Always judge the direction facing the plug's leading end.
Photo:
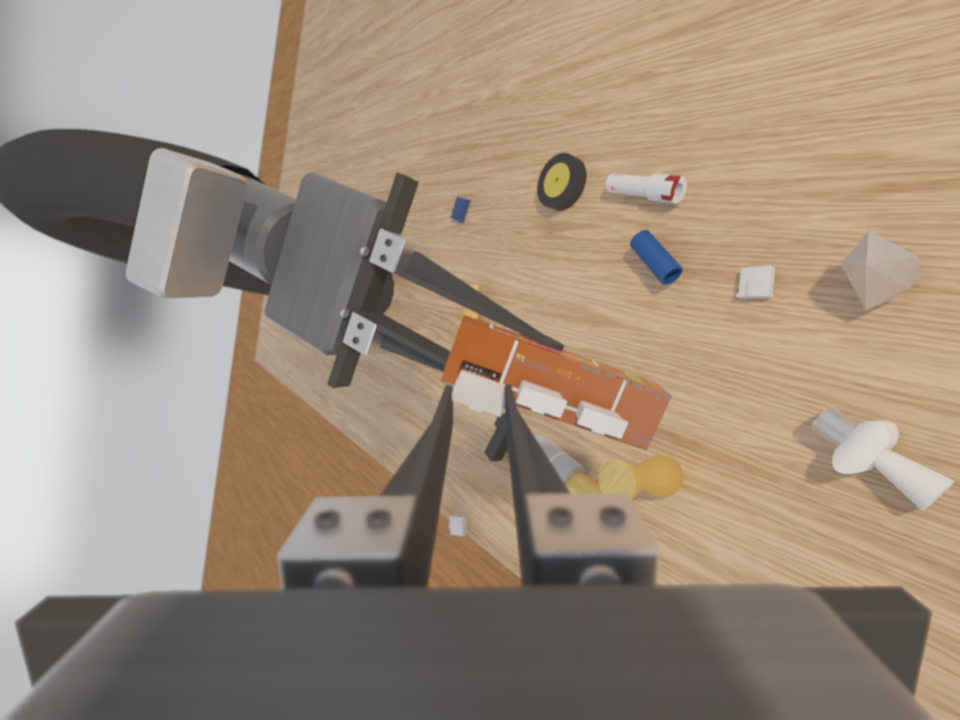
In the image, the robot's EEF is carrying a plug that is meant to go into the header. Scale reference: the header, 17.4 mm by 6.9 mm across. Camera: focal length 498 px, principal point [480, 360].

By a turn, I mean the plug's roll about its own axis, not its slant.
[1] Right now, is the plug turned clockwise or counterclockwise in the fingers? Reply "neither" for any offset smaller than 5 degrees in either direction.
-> Counterclockwise
